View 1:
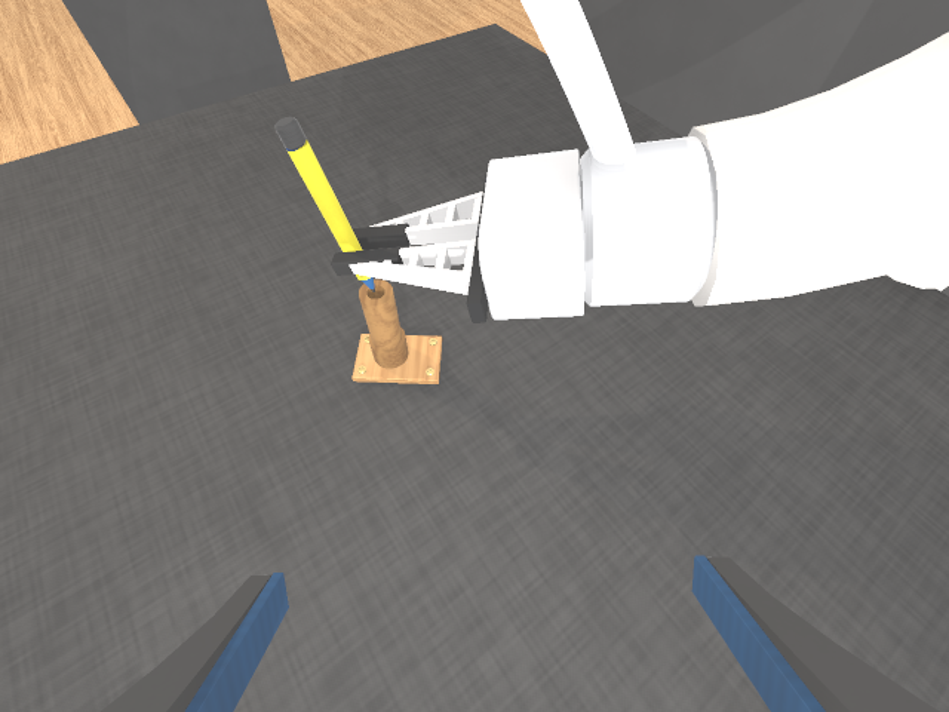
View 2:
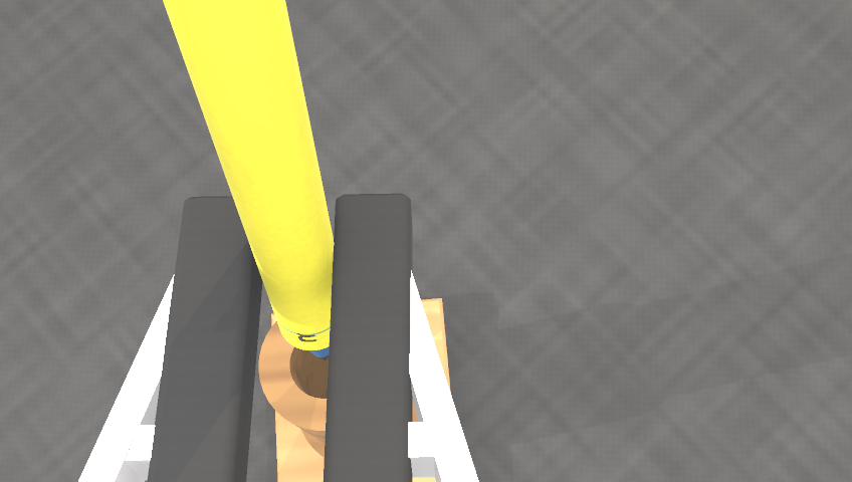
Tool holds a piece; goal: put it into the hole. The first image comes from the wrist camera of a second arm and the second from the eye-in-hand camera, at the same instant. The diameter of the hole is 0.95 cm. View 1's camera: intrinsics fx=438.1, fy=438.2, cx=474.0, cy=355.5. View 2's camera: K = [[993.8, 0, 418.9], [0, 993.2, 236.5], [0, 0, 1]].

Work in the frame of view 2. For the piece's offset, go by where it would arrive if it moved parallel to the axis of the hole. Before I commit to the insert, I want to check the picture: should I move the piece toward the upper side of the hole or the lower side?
Move it toward the lower side in the picture.
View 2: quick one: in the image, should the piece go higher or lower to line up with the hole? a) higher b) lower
b
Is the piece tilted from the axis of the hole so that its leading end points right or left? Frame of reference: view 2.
Left
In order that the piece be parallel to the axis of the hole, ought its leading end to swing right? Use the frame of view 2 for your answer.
Yes
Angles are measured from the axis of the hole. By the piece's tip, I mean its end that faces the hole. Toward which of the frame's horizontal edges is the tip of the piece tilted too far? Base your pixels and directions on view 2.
Toward the bottom edge
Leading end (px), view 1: (374, 291)
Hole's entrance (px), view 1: (375, 292)
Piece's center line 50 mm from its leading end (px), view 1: (332, 211)
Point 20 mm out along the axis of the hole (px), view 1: (369, 264)
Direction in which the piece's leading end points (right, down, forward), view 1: [0.19, 0.58, 0.79]
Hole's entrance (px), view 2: (324, 363)
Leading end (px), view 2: (324, 357)
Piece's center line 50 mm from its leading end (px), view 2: (265, 144)
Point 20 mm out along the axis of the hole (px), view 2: (299, 333)
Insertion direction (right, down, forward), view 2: [0.06, 0.29, 0.96]
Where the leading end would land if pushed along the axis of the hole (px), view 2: (324, 357)
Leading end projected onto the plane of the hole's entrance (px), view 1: (374, 292)
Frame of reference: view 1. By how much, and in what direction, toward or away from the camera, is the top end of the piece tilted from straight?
7° away from the camera
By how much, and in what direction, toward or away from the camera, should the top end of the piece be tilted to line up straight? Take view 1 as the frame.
7° toward the camera
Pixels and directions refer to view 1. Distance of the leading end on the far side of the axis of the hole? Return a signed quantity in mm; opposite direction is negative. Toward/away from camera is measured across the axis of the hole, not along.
+0.2
